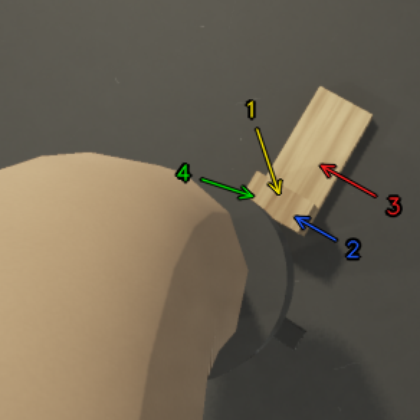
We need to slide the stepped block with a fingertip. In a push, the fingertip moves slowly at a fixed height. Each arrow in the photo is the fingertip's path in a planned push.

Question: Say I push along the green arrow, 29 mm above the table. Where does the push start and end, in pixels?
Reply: From (201, 179) to (252, 196)

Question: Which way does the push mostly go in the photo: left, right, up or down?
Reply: right

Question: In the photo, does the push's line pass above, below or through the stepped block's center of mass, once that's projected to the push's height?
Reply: Below it

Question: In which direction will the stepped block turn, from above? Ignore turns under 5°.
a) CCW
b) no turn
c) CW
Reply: a
